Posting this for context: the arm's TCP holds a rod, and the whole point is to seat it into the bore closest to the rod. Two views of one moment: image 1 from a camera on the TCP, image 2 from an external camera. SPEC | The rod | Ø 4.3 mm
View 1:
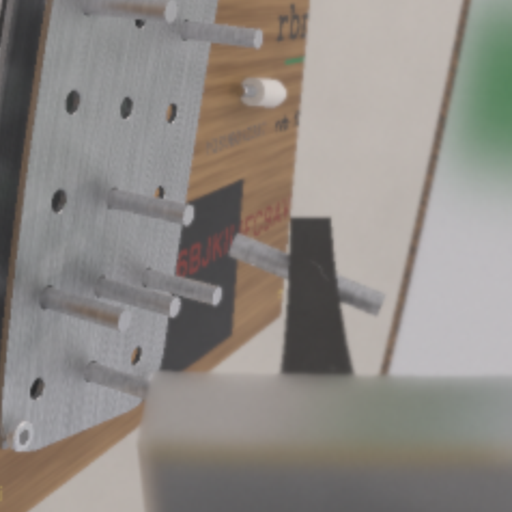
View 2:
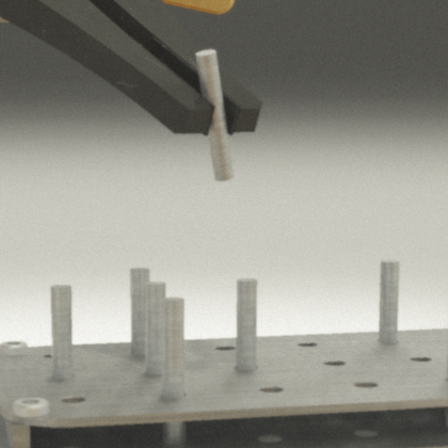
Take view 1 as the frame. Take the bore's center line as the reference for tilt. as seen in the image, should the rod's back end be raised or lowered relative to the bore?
it should be raised.
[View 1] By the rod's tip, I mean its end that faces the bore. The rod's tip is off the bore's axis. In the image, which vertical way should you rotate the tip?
Down
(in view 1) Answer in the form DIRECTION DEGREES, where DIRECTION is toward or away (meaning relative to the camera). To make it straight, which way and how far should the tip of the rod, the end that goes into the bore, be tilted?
away 15
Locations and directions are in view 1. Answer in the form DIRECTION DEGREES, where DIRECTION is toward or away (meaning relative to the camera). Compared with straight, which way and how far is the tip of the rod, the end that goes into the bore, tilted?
toward 15
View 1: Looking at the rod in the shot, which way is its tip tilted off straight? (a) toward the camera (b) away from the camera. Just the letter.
a
